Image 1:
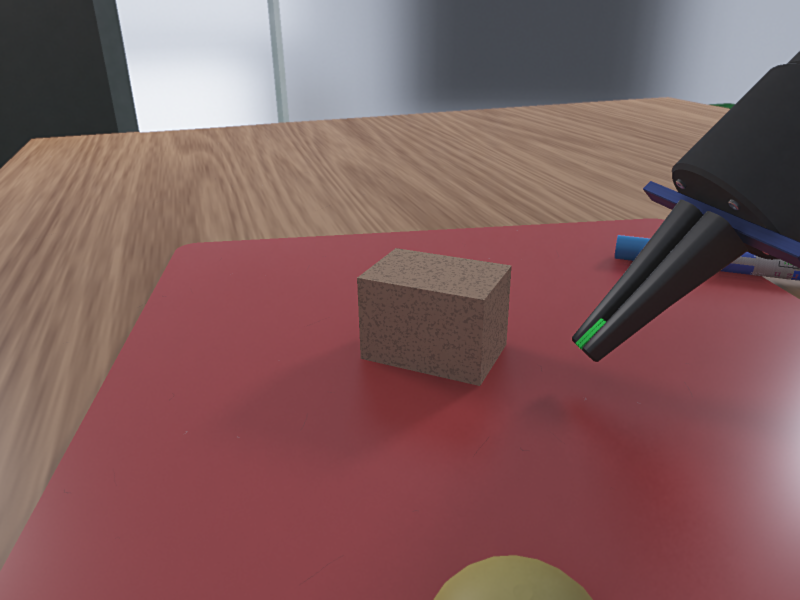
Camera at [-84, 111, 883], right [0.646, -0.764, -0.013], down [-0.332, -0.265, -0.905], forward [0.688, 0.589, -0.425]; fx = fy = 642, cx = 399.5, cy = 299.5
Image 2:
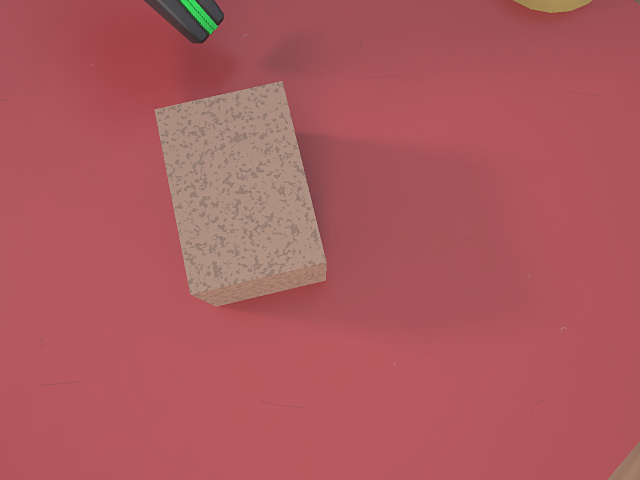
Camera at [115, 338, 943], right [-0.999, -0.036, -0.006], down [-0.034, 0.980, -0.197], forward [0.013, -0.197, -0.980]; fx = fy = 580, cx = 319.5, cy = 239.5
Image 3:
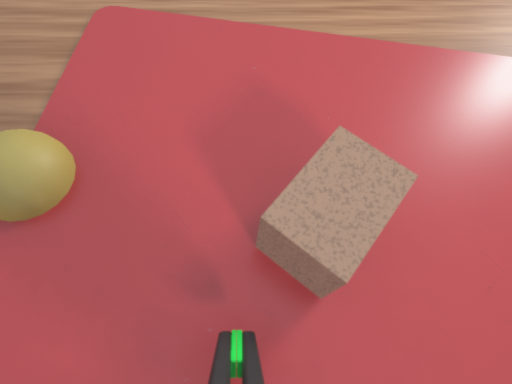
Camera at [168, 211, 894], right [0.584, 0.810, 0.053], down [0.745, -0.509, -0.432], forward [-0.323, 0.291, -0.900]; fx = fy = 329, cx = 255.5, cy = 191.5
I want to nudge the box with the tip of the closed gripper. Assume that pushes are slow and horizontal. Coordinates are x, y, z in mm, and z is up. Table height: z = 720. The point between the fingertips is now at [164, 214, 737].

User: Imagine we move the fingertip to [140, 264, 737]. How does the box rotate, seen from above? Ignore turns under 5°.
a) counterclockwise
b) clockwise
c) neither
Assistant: b

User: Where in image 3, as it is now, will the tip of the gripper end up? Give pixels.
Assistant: [291, 232]
